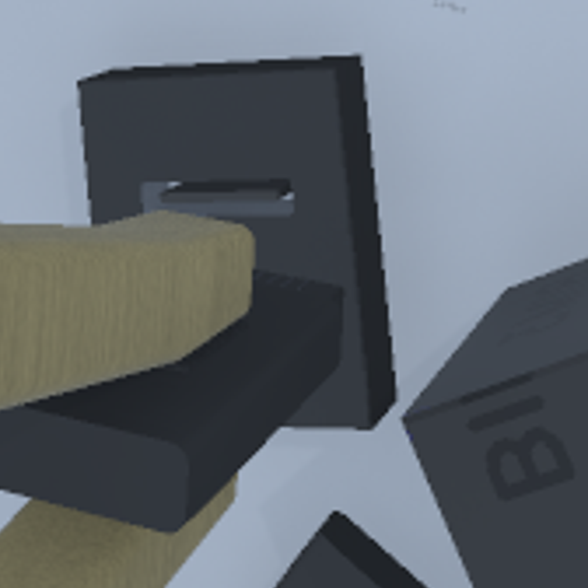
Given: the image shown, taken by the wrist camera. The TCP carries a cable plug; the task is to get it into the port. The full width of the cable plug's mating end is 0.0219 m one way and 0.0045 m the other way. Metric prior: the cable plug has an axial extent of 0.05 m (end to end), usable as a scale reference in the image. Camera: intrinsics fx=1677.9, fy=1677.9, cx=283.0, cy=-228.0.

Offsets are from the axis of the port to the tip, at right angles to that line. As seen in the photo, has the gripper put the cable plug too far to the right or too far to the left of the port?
It has put it too far to the right.
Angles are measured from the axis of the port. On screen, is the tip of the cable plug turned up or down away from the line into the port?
up
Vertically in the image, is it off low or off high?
Low
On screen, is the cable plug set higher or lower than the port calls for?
lower
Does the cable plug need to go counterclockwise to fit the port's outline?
Yes
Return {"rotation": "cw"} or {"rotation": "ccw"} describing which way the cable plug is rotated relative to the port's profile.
{"rotation": "cw"}
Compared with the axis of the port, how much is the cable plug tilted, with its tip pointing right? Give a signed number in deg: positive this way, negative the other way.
1
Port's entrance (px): (216, 198)
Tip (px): (256, 287)
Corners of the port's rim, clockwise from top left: (140, 183), (290, 178), (294, 214), (144, 217)
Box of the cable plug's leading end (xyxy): [171, 252, 345, 323]
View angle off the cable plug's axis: 29°
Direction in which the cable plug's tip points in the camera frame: [0.36, -0.02, 0.93]
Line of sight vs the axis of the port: 27°
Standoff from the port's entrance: 24.8 mm
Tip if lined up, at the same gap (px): (136, 245)
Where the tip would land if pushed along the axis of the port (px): (325, 235)
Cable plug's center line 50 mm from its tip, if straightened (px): (53, 442)
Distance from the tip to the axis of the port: 16.1 mm
